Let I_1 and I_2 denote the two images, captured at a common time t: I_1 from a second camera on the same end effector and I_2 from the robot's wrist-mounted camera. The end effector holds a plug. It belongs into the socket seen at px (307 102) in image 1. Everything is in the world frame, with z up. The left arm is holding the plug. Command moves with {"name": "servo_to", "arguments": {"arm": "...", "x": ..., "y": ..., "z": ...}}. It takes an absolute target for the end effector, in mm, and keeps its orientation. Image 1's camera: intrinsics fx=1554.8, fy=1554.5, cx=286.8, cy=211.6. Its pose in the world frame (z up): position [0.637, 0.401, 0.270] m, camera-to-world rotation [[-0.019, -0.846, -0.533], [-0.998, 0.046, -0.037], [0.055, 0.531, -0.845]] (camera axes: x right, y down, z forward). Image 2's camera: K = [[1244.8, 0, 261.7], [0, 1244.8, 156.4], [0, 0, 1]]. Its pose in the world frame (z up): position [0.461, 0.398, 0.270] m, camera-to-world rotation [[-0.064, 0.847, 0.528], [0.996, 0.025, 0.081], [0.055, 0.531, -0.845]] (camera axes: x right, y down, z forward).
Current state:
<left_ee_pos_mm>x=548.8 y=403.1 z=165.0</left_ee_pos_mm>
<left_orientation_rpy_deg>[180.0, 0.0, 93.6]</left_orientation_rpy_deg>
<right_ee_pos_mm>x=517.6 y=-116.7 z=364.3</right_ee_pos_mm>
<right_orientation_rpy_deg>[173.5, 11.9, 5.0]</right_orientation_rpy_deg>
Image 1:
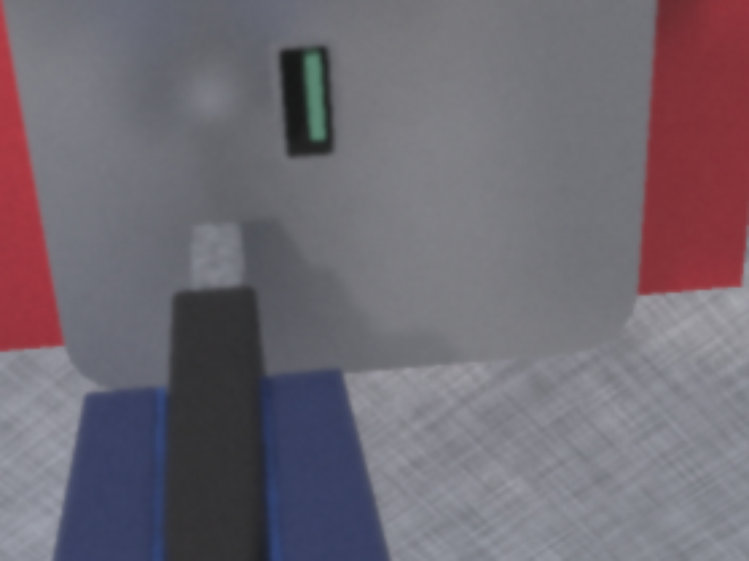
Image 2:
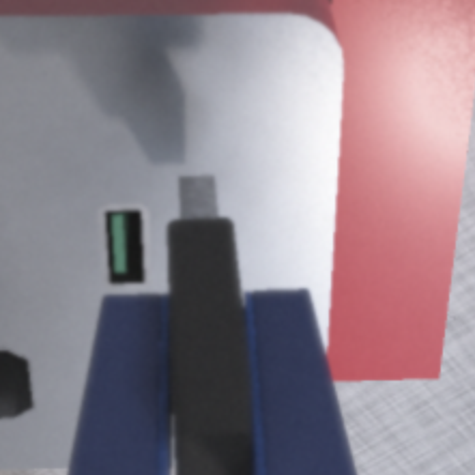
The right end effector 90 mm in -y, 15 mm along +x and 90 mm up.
{"name": "servo_to", "arguments": {"arm": "right", "x": 532.6, "y": -206.7, "z": 454.3}}
